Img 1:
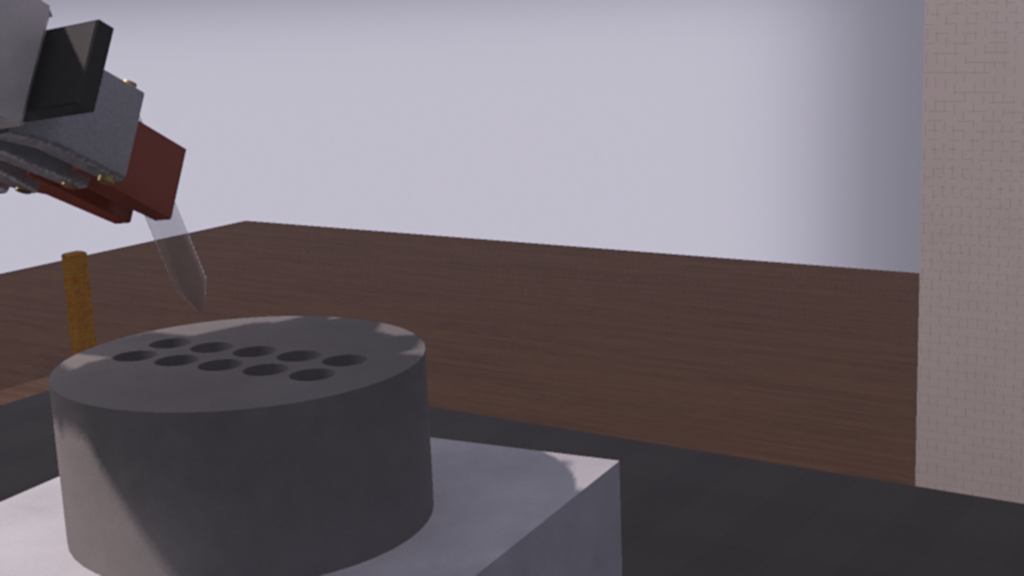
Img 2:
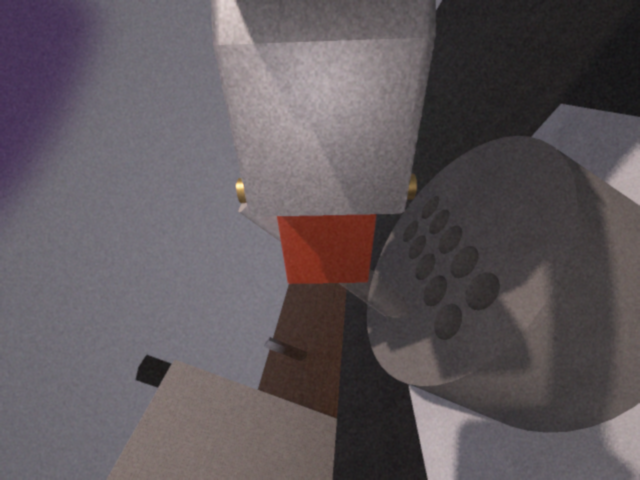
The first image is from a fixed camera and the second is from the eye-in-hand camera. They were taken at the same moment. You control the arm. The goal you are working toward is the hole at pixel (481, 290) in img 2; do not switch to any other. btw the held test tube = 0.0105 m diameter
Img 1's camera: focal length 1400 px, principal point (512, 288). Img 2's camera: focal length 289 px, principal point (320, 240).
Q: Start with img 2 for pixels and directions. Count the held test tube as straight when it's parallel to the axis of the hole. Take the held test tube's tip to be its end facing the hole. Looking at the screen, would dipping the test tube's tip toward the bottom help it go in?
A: No
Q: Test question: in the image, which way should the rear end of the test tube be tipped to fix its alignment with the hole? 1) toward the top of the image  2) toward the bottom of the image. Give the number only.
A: 2
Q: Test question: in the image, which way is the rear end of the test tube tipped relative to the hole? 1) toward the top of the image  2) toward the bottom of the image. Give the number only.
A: 1
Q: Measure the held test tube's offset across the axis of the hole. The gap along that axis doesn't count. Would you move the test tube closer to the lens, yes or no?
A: Yes
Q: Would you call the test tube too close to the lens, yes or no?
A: No
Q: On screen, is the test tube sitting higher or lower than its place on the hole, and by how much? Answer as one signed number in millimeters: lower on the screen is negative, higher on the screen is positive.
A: -19.8 mm
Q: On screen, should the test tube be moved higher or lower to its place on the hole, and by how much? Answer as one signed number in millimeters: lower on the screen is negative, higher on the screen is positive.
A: +19.8 mm
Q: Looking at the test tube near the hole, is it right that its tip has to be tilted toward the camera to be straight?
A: Yes
